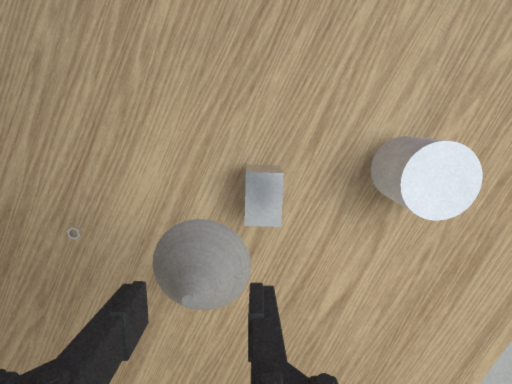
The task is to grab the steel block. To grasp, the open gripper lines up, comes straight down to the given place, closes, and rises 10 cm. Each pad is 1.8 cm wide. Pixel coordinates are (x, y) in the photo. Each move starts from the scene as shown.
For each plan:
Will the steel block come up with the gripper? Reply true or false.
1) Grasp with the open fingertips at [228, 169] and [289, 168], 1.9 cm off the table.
true
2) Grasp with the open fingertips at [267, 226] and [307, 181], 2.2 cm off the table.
false
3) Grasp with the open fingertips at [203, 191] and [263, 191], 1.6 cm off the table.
false
